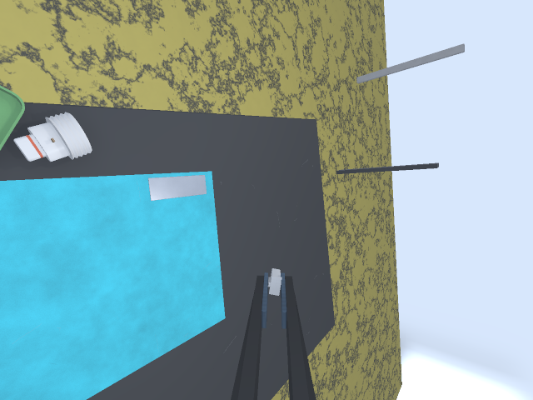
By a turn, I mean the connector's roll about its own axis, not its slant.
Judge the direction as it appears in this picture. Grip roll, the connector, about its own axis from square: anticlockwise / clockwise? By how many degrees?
9° clockwise
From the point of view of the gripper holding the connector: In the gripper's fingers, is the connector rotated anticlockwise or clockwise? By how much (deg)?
9° clockwise
